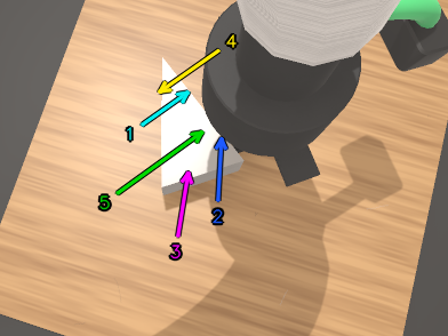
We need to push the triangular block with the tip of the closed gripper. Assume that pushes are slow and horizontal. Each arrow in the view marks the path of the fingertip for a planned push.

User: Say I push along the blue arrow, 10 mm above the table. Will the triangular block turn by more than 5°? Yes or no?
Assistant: Yes

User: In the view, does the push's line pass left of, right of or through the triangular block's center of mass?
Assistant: Right of it

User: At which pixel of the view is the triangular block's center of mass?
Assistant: (188, 139)

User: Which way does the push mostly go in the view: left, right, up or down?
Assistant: up

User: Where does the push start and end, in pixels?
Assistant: From (218, 200) to (221, 139)
